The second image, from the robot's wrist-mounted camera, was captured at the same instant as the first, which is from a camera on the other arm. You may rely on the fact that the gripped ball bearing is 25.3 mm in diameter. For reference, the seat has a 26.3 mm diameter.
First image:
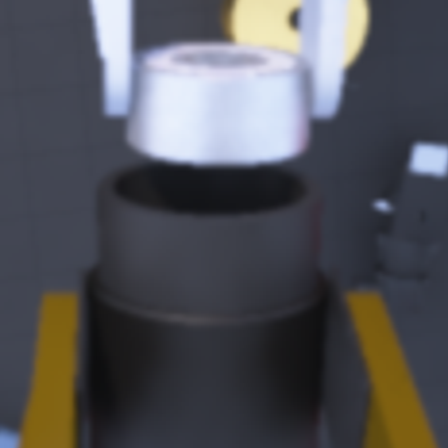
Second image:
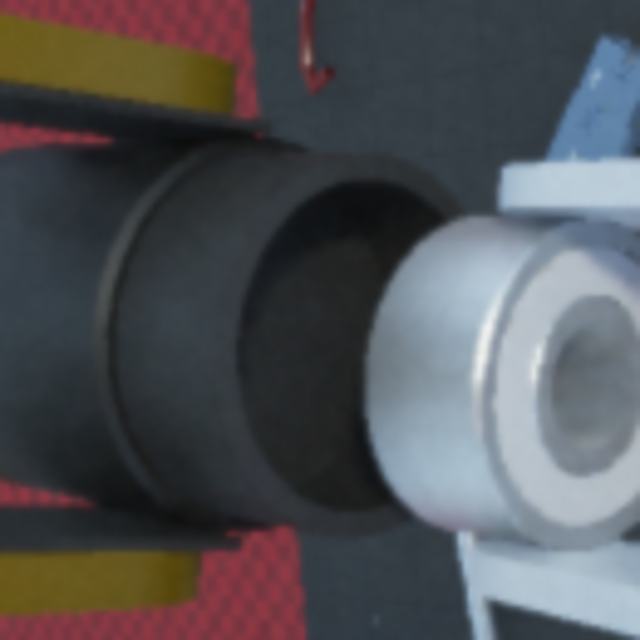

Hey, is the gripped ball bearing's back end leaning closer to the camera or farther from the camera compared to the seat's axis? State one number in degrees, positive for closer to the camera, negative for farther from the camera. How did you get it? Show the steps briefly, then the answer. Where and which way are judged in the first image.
If it were straight, the gripped ball bearing would be seen about 76° from end-on
It's seen about 76° from end-on
Its back end leans 76 - 76 = 0°
Final answer: 0

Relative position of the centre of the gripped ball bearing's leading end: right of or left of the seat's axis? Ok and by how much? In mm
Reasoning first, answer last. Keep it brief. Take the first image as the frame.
Leading end at (217, 139), seat at (210, 186)
Gap along the axis ≈ 4.5 mm
Pushed straight in, it lands at (216, 169)
Its miss has a component of 6.4 px right
Scale that way ≈ 7.25 px/mm
Offset = 6.4 / 7.25 = 0.9 mm
Final answer: right, 0.9 mm

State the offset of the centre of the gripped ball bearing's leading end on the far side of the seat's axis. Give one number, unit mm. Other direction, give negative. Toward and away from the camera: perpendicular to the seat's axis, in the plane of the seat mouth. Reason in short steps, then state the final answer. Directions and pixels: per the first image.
The first image: leading end at (217, 139), seat at (210, 186)
The second image: leading end at (481, 374), seat at (367, 346)
Let g be the gap along the axis, d the offset away from the first image's camera, and s the offset to the right in the first image
s ≈ 0.9 mm
In the first image it looks 6.7 mm out along the axis: 0.96 g + 0.28 d = 6.7
In the second image it looks 9.2 mm out along the axis: 0.68 g + 0.73 d - 0.04 s = 9.2
Solving: g = 4.5 mm, d = 8.4 mm
Final answer: 8.4

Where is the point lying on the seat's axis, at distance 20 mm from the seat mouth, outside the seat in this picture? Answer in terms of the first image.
(212, 41)

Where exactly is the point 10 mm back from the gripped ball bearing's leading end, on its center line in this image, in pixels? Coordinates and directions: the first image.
(219, 69)

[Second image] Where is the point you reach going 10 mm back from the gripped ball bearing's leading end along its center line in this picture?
(577, 384)

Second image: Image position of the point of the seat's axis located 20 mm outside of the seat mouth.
(562, 365)

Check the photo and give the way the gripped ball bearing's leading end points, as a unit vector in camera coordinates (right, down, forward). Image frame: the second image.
[-0.69, -0.08, 0.72]

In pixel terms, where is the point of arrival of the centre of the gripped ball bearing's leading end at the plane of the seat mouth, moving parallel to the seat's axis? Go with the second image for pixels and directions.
(441, 370)
